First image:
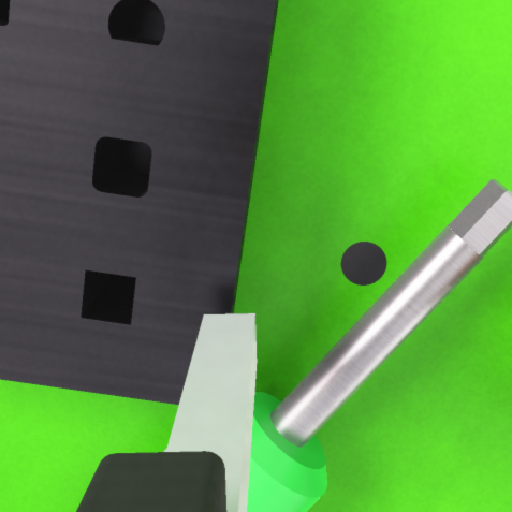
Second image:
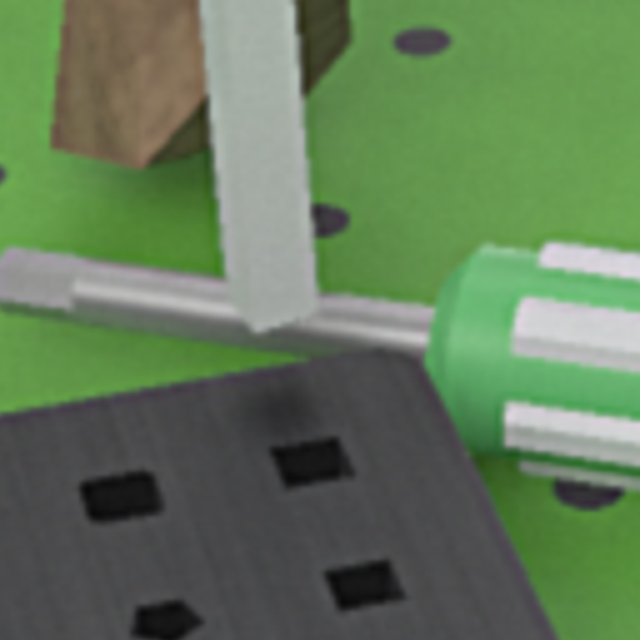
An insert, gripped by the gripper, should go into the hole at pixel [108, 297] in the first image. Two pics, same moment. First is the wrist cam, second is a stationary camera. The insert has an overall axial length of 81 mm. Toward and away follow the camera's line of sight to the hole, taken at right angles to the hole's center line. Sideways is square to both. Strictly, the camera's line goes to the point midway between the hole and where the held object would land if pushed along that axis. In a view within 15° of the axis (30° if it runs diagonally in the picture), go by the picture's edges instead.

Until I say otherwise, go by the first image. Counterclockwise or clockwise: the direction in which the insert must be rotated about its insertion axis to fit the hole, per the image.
clockwise

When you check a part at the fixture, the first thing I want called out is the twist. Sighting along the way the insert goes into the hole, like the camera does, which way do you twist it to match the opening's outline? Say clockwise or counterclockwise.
clockwise

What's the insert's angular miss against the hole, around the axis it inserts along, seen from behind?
10 degrees counterclockwise

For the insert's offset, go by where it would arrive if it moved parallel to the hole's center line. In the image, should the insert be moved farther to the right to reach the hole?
No
